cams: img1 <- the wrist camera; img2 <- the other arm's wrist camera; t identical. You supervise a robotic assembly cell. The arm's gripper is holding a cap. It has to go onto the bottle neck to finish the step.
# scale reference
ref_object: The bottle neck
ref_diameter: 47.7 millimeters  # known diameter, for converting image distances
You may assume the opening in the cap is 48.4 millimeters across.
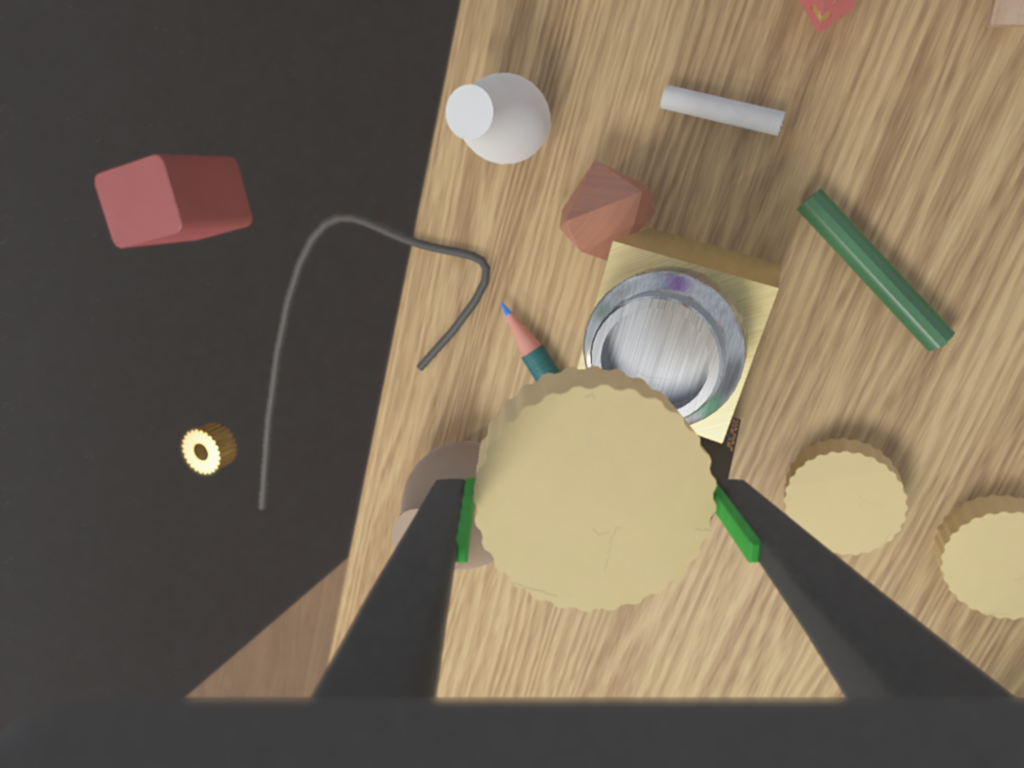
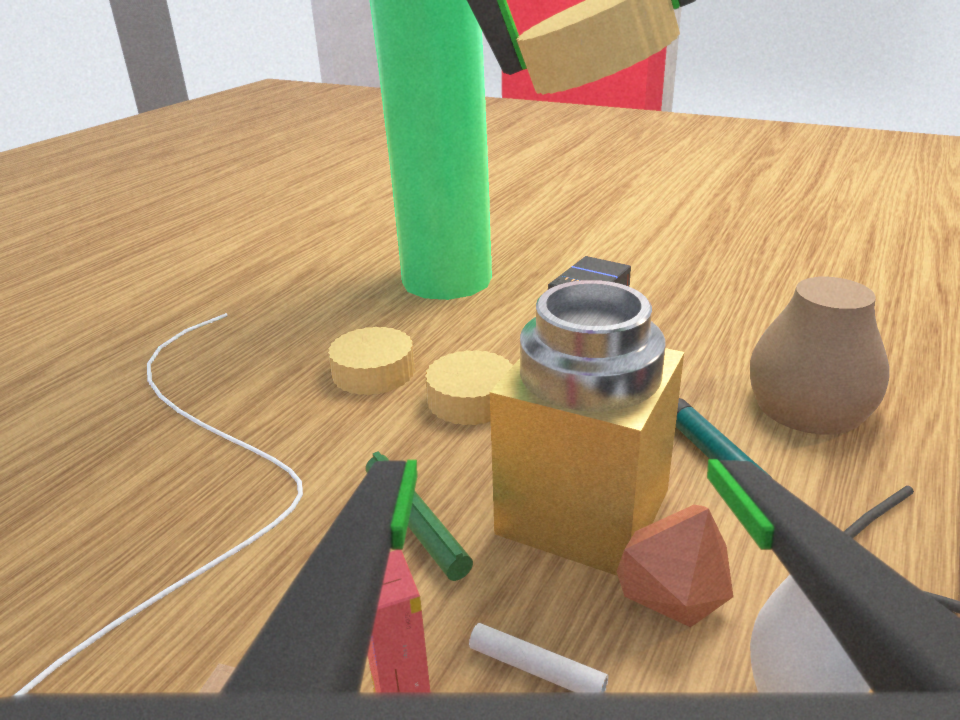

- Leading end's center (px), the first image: (586, 471)
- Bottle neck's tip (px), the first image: (653, 362)
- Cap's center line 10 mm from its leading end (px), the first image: (590, 487)
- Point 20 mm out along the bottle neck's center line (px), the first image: (643, 375)
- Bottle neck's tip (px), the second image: (593, 303)
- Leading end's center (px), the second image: (605, 61)
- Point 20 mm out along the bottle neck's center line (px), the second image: (595, 259)
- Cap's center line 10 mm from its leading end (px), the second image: (596, 33)
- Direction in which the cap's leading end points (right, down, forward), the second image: [0.39, 0.81, 0.44]
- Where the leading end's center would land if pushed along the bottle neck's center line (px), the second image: (594, 298)
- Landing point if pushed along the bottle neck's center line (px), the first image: (653, 376)
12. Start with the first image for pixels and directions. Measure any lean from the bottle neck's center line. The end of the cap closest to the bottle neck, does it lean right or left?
It leans left.
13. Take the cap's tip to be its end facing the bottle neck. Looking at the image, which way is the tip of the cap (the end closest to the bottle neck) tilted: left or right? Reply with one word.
left
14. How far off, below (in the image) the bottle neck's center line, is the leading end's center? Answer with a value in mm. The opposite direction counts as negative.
+5.2
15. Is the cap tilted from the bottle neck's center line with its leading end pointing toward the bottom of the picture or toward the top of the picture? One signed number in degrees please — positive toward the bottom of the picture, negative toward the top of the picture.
+2.3
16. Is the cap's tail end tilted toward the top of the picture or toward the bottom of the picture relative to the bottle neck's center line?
Up
